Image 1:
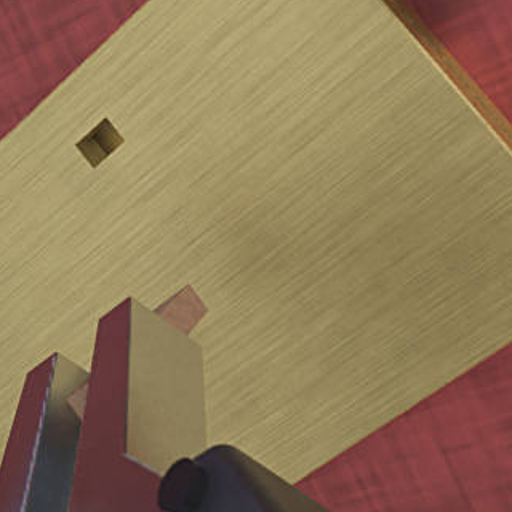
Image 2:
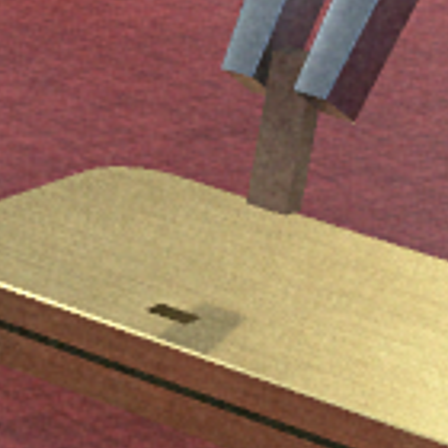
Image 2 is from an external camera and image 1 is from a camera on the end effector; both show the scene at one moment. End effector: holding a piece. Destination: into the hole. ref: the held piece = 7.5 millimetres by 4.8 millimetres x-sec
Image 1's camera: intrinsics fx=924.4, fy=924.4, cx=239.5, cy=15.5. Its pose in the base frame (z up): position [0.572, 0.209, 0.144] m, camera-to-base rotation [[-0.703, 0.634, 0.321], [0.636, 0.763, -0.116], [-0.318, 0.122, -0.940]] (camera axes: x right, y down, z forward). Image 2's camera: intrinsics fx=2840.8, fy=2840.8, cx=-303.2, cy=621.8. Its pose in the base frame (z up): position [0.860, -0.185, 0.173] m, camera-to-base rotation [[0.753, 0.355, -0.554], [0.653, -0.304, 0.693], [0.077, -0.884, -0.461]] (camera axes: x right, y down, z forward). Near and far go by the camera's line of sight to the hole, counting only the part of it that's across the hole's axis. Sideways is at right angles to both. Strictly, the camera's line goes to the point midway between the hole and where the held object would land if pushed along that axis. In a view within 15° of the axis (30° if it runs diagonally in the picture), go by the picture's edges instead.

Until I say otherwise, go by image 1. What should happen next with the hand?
Move the piece 28 mm toward the top of the picture and 1 mm further from the camera. Then guide it straight in.
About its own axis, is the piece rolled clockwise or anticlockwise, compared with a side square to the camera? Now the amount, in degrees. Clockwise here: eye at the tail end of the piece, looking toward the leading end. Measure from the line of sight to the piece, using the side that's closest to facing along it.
10.2° clockwise
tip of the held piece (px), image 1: (180, 310)
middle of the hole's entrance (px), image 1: (99, 142)
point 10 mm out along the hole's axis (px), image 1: (69, 159)
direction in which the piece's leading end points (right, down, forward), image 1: [0.32, -0.12, 0.94]
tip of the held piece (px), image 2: (273, 206)
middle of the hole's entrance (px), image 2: (173, 313)
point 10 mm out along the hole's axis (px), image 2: (183, 254)
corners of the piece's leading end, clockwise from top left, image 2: (246, 203), (261, 197), (300, 210), (285, 216)
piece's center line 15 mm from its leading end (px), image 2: (289, 118)
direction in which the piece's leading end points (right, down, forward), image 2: [-0.08, 0.88, 0.46]
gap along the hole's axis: 12 mm
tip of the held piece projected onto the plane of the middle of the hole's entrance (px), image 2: (261, 275)
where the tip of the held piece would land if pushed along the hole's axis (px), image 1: (209, 278)
